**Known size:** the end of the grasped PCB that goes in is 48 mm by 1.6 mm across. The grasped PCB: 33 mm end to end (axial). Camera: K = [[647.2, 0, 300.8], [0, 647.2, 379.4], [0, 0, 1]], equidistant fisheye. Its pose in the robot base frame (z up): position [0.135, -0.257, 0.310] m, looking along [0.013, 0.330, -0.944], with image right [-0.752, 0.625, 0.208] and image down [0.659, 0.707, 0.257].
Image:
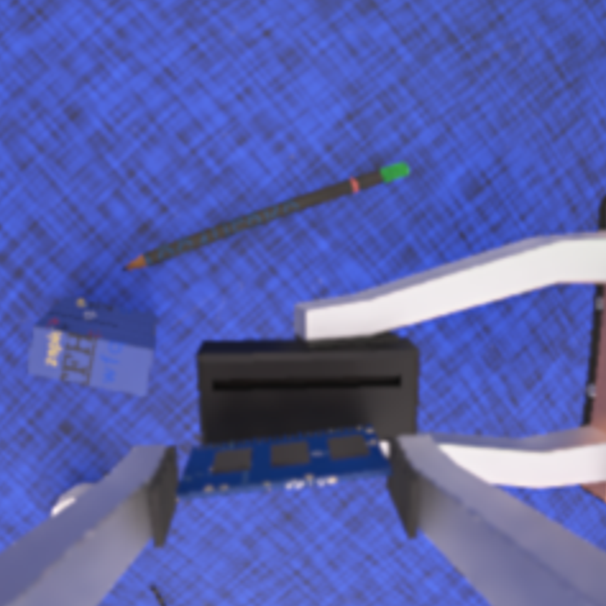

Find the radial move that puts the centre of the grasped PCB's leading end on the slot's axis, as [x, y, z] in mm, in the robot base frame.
[-14.8, -7.2, 1.3]
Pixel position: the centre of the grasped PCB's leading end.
(281, 438)
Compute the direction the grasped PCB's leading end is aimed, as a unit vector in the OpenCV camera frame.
[-0.04, -0.22, 0.97]
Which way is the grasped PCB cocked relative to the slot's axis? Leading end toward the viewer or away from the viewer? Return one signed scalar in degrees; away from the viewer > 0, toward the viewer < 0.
2.9
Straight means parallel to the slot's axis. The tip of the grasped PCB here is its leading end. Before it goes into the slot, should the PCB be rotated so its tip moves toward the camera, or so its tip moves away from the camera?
It should be rotated so its tip moves toward the camera.
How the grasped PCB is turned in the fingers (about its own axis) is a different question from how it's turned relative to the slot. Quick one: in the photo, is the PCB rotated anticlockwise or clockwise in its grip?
It's rotated anticlockwise in its grip.
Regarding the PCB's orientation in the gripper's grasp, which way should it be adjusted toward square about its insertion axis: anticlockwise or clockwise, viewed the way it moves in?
Clockwise
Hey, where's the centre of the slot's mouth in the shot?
(307, 383)
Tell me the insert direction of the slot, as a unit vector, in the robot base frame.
[-0.13, 0.09, -0.99]
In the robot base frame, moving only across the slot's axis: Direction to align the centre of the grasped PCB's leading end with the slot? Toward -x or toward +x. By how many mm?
-x, 14.8 mm
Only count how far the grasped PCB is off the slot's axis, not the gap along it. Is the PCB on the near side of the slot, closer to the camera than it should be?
No
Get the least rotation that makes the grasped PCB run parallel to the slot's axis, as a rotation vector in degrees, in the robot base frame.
[-2, 2, 0]
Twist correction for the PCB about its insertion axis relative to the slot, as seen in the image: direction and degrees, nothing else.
clockwise 5.9°
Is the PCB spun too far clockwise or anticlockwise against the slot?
anticlockwise
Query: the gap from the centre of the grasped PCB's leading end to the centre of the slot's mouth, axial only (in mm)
0.6 mm
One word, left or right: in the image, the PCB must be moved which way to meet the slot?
right
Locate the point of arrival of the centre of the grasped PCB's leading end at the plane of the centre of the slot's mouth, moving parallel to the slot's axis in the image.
(281, 437)
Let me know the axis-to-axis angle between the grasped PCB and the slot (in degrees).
2.9°
